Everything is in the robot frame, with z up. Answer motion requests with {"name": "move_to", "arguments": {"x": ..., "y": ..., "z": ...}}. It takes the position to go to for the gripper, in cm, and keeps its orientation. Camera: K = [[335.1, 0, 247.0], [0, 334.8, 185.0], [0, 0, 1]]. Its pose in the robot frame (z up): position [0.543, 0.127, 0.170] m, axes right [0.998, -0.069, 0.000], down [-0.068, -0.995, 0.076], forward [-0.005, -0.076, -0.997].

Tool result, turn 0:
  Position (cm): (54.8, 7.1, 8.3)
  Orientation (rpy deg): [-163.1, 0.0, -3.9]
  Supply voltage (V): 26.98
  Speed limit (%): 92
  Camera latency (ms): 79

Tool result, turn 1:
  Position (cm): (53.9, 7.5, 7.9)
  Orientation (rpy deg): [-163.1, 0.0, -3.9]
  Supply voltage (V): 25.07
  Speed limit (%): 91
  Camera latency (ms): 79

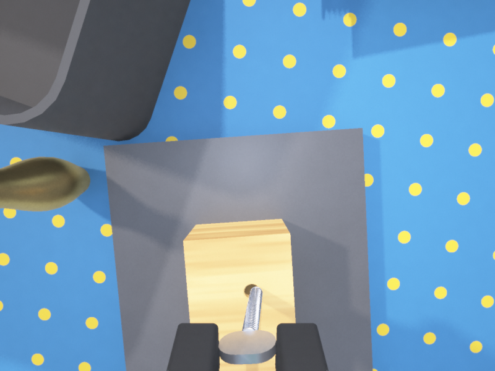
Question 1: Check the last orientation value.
[-163.1, 0.0, -3.9]

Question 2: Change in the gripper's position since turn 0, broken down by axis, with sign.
(-0.9, 0.4, -0.4)
